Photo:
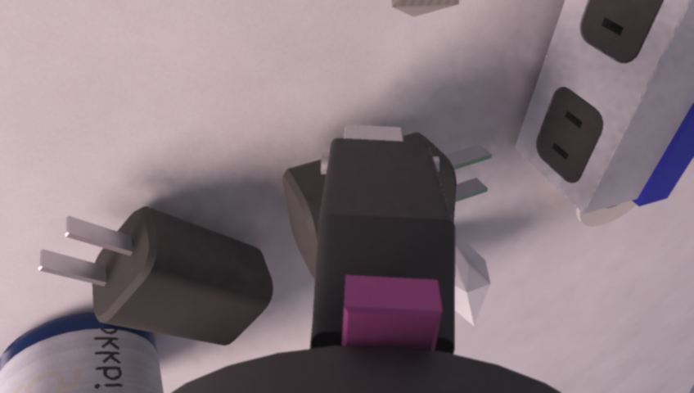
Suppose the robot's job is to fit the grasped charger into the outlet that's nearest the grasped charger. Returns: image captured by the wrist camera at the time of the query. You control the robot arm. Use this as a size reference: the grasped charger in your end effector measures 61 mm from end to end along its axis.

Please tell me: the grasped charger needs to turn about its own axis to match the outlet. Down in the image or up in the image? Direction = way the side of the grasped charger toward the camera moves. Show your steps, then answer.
Across its tip, its midline runs from x=482, y=186 to x=486, y=148
Matched to the outlet, that would run from x=481, y=184 to x=488, y=150
So it's rolled about 7° up in the image
So: down
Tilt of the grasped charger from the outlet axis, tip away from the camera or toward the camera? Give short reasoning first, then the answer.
If it were straight, the grasped charger would be seen about 56° from end-on
It's seen about 60° from end-on
Its back end leans 60 - 56 = 4° away from the camera, so its tip points toward the camera
So: toward
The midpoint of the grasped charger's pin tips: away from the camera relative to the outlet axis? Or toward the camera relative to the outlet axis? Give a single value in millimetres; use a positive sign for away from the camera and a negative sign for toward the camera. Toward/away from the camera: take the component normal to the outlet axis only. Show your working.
Tip at x=484, y=167, outlet at x=566, y=135
Gap along the axis ≈ 31.3 mm
Pushed straight in, it lands at x=563, y=149
Its miss has a component of 6.4 px away from the camera
Scale that way ≈ 2.22 px/mm
Offset = 6.4 / 2.22 = 2.9 mm
So: 2.9
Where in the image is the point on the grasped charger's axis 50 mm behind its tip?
x=336, y=215
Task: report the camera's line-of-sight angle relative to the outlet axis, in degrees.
48 degrees
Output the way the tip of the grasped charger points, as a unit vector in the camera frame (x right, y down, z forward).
[0.92, -0.28, 0.26]
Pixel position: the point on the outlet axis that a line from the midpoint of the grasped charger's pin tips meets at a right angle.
x=486, y=153
